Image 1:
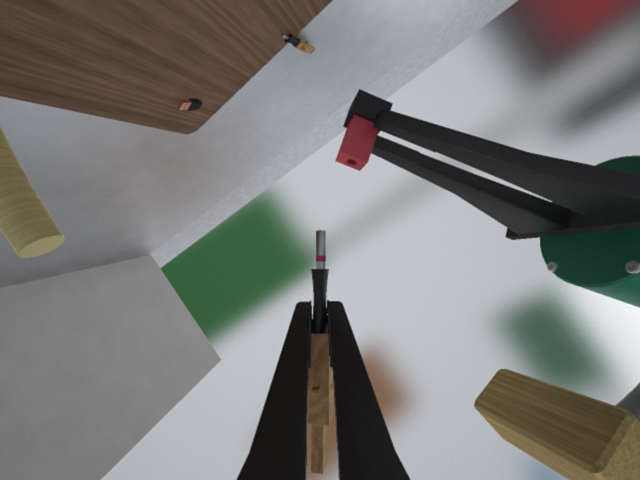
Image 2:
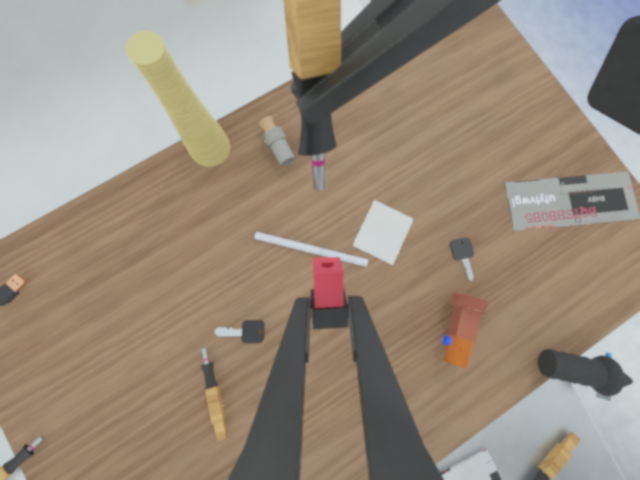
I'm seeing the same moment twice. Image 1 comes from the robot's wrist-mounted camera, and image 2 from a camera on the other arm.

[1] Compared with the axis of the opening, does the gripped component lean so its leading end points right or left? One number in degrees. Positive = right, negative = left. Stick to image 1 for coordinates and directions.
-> -19

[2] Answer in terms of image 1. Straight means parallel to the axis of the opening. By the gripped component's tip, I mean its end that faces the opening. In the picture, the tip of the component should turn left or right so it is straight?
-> right

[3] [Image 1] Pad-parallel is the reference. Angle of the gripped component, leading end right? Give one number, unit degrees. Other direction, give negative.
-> 1

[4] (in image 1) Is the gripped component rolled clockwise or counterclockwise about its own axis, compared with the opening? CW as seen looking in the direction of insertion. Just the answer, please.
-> counterclockwise

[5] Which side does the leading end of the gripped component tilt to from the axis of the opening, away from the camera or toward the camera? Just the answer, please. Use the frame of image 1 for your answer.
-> toward

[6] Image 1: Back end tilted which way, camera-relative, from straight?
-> Away from the camera.

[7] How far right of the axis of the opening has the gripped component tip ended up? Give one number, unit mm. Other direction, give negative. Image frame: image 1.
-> -2.3

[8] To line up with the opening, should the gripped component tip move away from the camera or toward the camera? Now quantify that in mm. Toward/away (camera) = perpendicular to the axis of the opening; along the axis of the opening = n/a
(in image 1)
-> 1.4 mm toward

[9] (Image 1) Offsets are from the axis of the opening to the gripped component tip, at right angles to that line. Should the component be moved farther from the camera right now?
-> No
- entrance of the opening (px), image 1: x=350, y=161
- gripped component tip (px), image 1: x=320, y=230
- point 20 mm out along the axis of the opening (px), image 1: x=333, y=211
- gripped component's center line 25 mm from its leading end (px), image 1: x=320, y=300
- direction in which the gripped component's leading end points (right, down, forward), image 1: [0.00, -1.00, 0.08]
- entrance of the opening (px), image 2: x=327, y=264
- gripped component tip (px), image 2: x=319, y=187
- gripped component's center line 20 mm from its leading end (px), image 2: x=316, y=129
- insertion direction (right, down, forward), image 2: [0.04, 0.89, 0.46]
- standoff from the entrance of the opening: 28.1 mm
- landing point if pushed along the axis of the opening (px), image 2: x=322, y=261
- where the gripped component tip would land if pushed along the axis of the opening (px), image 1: x=344, y=161

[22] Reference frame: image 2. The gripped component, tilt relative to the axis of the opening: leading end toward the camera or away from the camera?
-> away
